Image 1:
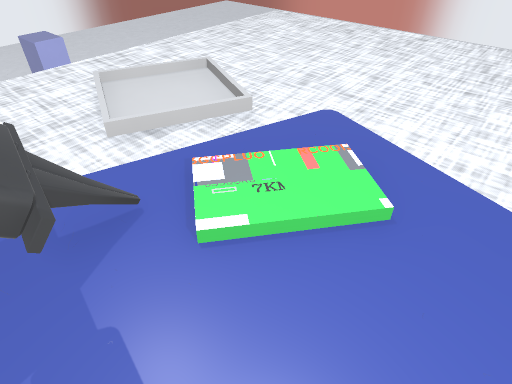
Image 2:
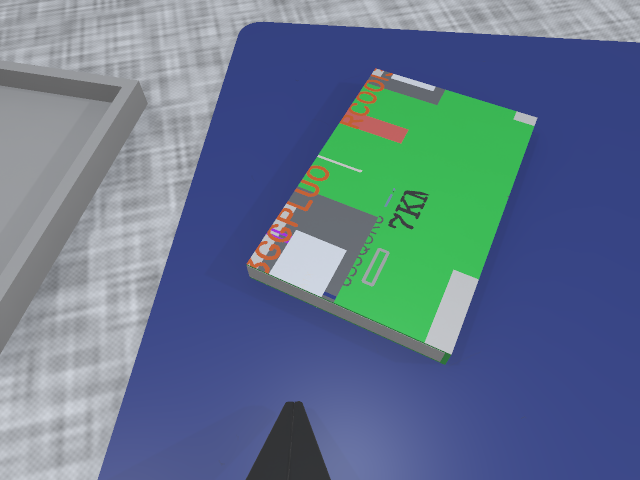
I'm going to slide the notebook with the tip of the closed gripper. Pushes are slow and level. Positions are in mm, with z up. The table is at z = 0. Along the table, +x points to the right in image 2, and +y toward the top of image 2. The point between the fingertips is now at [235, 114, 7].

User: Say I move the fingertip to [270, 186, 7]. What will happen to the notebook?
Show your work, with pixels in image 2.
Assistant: The push goes from [294, 405] to [383, 227].
In image 2, it goes mostly up.
The center of mass is at [404, 191].
The push's line passes through the center of mass.
Pushing up, through the center of mass, slides it with almost no turn.
Answer: It slides along with almost no turn.
